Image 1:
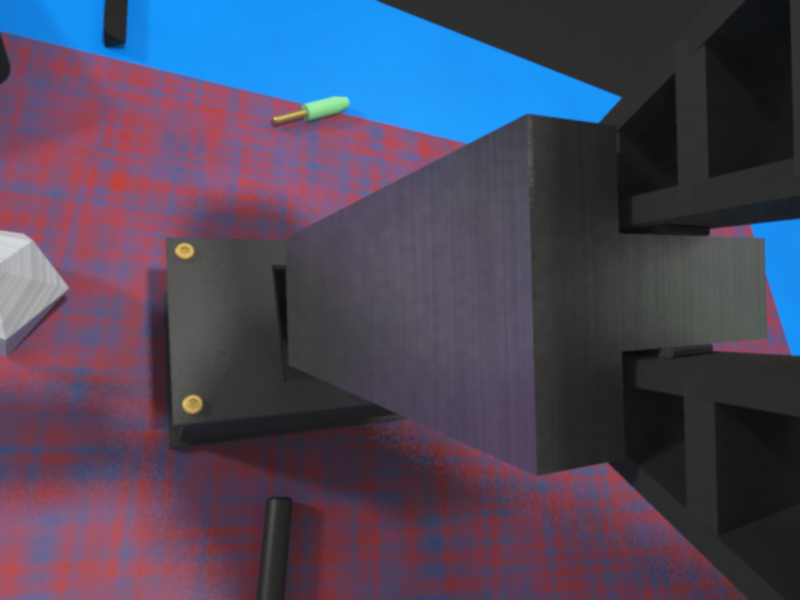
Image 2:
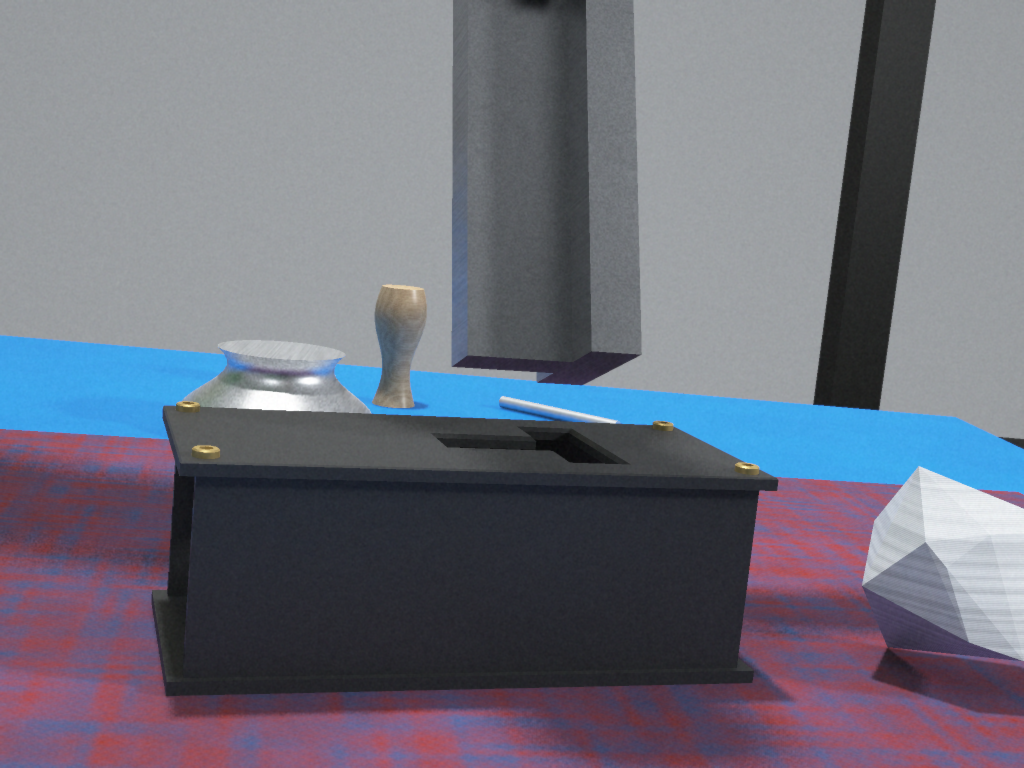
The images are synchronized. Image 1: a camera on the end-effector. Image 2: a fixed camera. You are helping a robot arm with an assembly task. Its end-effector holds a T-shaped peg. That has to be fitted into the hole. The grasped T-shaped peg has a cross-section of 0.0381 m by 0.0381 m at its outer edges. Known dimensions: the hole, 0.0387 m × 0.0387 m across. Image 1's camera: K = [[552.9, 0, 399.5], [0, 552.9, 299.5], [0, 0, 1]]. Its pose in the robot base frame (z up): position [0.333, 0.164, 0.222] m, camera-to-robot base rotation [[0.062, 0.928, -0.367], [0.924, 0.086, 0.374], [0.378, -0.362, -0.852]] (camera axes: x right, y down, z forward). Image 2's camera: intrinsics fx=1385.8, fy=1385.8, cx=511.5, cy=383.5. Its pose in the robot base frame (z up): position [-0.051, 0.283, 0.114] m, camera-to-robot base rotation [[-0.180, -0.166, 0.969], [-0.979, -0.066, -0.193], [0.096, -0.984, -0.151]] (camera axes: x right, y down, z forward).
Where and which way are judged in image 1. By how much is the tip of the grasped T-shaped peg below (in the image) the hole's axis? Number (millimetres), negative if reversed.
0.5
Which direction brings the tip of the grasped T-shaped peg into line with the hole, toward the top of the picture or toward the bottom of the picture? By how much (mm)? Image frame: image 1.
up, 0.5 mm
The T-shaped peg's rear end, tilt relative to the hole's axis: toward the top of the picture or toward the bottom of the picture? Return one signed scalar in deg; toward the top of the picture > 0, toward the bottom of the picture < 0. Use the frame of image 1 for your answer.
-20
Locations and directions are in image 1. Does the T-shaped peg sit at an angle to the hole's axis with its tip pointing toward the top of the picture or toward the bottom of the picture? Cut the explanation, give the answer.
up
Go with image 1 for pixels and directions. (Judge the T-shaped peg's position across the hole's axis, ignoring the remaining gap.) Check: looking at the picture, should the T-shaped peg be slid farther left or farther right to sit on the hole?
Farther right
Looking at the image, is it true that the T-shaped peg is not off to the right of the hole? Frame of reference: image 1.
Yes
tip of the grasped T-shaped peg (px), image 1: (347,299)
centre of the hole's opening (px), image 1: (336,319)
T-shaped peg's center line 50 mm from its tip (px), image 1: (416,298)
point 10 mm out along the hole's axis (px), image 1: (345,308)
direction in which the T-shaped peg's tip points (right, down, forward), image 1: [-0.41, 0.01, 0.91]
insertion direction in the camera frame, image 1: [-0.38, 0.36, 0.85]
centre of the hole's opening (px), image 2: (520,442)
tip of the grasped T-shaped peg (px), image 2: (536,366)
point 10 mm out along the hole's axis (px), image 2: (524,401)
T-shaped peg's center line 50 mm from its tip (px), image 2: (534,166)
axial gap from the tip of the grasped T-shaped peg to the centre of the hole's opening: 18.7 mm
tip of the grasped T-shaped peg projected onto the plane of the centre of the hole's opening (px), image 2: (528,442)
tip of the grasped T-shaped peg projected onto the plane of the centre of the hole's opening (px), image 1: (331,319)
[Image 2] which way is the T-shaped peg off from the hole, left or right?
right
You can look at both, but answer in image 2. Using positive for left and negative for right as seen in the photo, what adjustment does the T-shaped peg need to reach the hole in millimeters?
+1.9 mm
